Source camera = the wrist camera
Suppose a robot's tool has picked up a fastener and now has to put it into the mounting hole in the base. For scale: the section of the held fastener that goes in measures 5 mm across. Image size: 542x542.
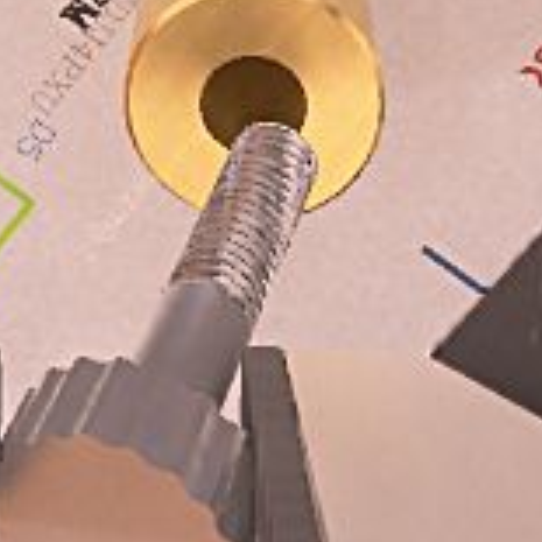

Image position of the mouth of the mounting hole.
(253, 106)

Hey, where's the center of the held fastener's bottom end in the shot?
(276, 156)

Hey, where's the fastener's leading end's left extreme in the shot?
(235, 148)

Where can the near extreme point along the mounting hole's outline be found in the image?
(252, 55)

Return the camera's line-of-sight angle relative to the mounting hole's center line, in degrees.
25.3°

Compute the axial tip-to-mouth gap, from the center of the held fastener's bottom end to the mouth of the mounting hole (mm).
4.8 mm

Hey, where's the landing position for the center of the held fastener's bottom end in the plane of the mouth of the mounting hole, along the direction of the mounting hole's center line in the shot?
(275, 118)

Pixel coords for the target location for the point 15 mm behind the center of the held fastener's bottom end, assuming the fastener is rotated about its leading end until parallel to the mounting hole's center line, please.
(280, 303)

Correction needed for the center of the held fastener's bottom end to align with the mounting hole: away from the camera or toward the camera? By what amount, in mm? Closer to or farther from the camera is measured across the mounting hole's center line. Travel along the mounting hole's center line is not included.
Toward, 0.8 mm

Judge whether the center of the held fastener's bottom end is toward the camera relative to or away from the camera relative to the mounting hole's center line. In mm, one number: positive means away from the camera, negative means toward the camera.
+0.8

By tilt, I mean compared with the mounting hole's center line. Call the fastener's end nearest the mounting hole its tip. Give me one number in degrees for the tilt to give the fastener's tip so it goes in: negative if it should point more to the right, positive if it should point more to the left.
+16.5°

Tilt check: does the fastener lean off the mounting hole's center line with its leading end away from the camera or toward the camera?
Toward

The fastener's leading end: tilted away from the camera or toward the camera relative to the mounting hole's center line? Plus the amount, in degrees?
Toward, 11.4°

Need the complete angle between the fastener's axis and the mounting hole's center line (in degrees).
19.9°
